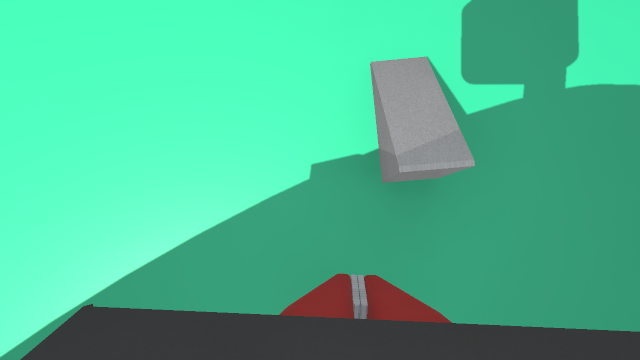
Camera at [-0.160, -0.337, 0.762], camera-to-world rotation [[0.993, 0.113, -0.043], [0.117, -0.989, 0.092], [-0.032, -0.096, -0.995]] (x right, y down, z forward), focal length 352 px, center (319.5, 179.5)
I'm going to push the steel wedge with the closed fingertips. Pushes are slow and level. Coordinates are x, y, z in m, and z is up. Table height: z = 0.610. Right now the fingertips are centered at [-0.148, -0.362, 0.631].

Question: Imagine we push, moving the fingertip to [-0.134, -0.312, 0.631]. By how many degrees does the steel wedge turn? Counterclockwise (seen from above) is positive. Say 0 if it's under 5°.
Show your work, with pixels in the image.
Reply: The push goes from [356, 284] to [406, 154].
In the image, it goes mostly up.
The center of mass is at [412, 130]. Projected to the push's height, it's at [417, 125].
The push's line passes through the center of mass.
Pushing up, through the center of mass, slides it with almost no turn.
Answer: 0

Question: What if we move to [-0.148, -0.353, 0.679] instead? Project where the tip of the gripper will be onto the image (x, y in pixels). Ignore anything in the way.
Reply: [375, 289]

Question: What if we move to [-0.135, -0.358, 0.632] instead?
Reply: [394, 280]
